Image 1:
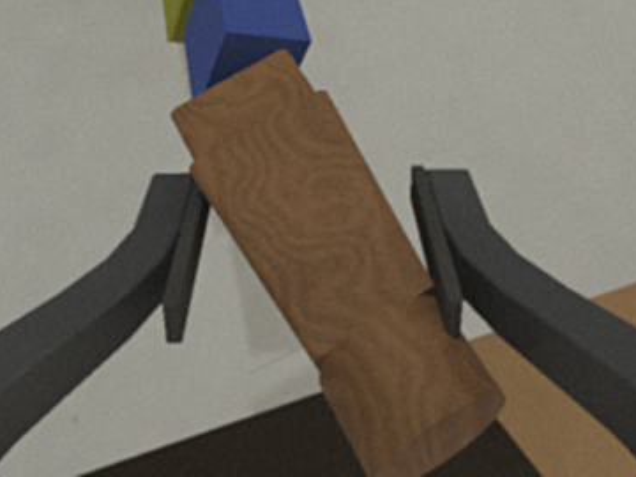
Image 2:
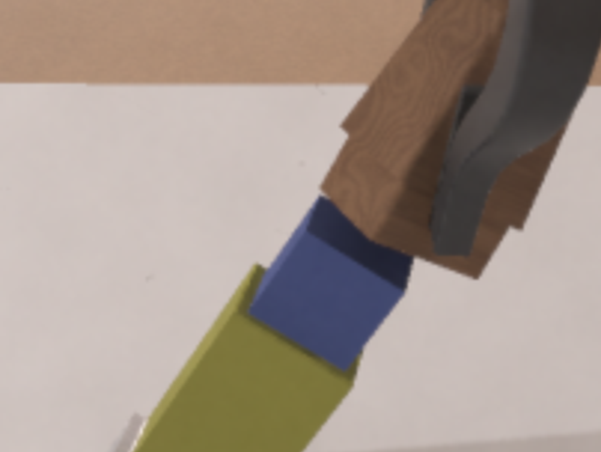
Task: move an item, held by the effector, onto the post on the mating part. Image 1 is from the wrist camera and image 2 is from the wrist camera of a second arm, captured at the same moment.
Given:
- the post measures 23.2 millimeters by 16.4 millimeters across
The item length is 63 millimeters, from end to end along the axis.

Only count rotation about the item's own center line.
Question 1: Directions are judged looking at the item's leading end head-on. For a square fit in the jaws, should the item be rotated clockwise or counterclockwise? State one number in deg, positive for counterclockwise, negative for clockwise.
11
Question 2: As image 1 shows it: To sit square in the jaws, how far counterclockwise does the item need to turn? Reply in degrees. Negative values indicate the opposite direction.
-11
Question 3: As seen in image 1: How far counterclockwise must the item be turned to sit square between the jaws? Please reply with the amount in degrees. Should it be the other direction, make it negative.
-11
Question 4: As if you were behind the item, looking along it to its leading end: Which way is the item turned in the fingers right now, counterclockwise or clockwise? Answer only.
counterclockwise
